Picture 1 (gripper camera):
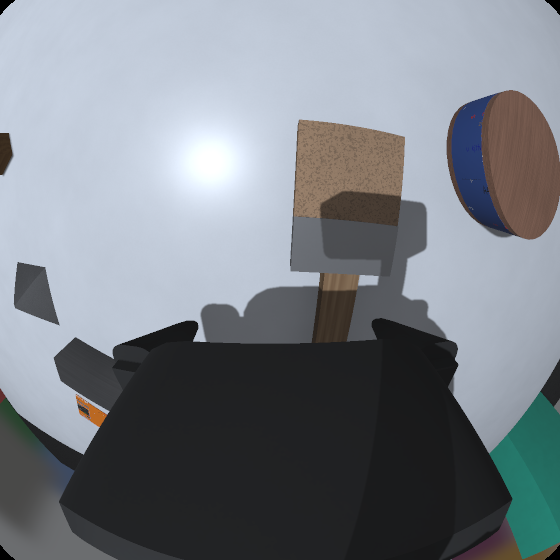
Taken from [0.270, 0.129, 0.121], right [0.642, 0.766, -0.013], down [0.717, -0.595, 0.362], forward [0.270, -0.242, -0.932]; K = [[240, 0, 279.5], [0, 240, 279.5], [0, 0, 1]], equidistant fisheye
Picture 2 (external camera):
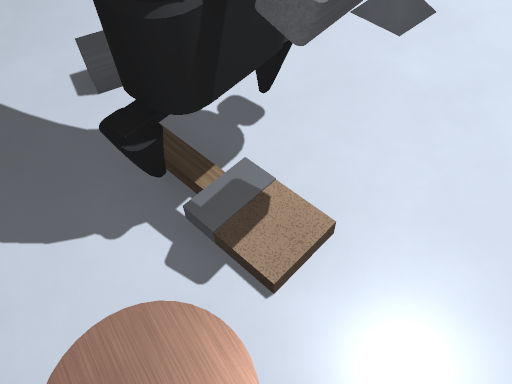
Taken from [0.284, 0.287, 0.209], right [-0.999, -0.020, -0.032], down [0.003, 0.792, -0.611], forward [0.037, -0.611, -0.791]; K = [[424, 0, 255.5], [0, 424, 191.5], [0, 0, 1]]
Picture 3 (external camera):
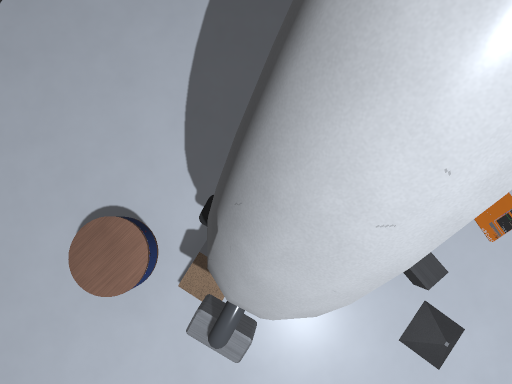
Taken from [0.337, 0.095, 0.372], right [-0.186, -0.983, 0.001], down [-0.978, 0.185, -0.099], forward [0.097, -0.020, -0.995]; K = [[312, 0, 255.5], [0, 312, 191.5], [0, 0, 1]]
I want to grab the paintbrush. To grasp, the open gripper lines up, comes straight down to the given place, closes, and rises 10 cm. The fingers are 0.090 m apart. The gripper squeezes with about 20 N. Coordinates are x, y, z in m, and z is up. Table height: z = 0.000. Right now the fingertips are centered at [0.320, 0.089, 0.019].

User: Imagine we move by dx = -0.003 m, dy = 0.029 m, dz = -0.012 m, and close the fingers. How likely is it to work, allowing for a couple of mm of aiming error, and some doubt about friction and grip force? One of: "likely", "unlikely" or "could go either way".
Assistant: could go either way

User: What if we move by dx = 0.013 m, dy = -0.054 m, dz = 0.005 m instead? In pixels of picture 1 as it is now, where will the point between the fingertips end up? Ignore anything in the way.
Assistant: [227, 391]
